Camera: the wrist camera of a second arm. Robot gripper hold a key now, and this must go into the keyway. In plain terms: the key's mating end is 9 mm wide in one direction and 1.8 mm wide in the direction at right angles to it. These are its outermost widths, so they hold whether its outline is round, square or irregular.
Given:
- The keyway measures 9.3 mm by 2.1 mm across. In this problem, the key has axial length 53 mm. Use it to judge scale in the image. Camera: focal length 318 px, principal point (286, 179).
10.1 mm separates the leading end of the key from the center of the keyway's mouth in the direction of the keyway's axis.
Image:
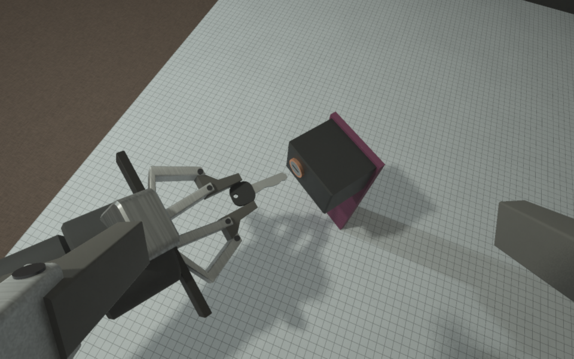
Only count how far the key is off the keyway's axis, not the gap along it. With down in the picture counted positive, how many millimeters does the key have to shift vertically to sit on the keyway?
-1 mm
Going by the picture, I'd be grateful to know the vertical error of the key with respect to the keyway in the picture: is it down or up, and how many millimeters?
Down, 1 mm
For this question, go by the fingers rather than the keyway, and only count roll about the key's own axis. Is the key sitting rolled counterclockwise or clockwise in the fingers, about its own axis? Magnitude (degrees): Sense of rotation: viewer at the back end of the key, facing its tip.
Can't tell exactly from this view: probably between 14.0° clockwise and 33.0° counterclockwise. A closer look or another angle would help.
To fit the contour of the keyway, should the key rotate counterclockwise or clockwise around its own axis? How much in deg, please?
Unclear from this view: probably between 23.0° clockwise and 24.0° counterclockwise. A closer look or another angle would help.
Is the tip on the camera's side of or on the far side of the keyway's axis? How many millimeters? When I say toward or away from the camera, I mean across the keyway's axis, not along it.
Can't tell exactly from this view: somewhere between 6 mm to the camera's side and 5 mm to the far side. A closer look or another angle would help.
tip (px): (286, 175)
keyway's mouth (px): (295, 168)
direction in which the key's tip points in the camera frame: [0.88, -0.36, 0.31]
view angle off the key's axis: 71.9°
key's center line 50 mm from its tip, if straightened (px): (237, 204)
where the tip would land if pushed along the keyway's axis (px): (295, 170)
